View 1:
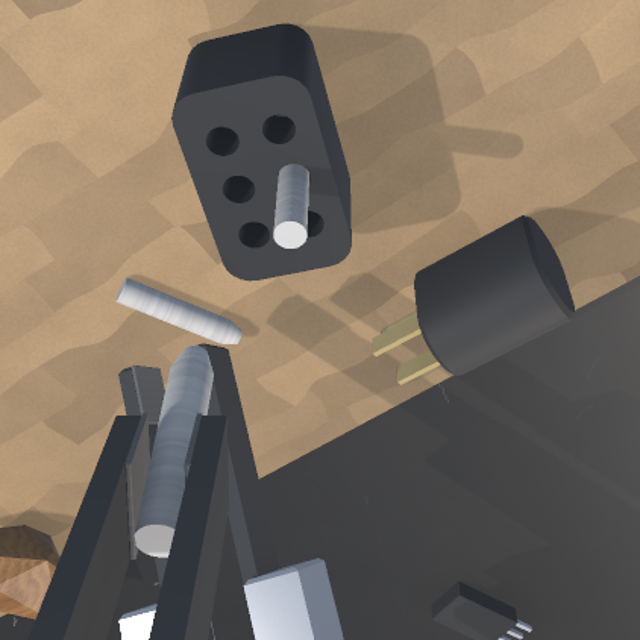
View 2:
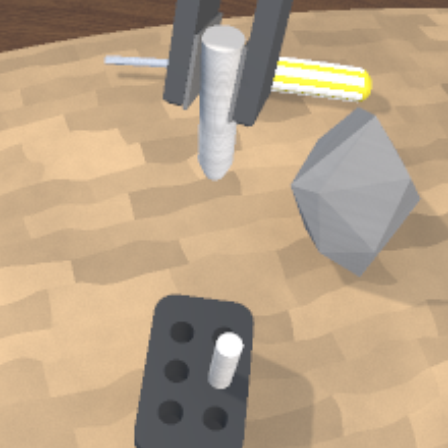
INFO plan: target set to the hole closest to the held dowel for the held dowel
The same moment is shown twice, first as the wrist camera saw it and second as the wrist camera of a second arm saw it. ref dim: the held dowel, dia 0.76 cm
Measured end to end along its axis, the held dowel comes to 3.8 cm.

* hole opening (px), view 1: [222, 141]
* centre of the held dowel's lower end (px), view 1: [195, 355]
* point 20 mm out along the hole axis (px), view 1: [214, 185]
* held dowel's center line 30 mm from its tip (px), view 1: [168, 494]
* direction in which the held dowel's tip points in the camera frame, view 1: [0.03, -0.55, 0.84]
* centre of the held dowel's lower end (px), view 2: [214, 172]
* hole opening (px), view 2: [182, 332]
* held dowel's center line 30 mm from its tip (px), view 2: [221, 72]
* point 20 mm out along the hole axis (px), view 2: [185, 302]
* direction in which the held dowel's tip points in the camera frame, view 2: [0.05, 0.44, 0.90]
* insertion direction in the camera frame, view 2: [0.00, 0.48, 0.88]
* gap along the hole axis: 79 mm
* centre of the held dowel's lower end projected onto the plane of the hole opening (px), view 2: [191, 330]
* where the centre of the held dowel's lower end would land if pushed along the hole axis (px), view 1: [232, 134]

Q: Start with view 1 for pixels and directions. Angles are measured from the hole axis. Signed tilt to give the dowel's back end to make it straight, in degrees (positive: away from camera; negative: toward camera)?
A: -4°

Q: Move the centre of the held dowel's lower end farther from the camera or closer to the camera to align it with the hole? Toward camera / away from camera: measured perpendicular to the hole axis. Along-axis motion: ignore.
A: farther

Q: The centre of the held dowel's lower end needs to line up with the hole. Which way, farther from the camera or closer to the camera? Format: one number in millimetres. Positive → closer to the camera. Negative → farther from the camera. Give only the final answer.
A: -2

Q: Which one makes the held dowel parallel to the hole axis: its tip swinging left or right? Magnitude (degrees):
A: left, 1°

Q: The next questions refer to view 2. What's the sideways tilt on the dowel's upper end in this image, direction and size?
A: Left, 2°

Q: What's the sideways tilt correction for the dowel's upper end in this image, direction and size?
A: Right, 2°

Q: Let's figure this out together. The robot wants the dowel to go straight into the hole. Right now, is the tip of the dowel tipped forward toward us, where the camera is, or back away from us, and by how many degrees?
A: Back away from us, 3 degrees.

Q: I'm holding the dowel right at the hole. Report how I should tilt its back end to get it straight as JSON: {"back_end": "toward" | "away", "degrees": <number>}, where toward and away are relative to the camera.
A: {"back_end": "away", "degrees": 3}
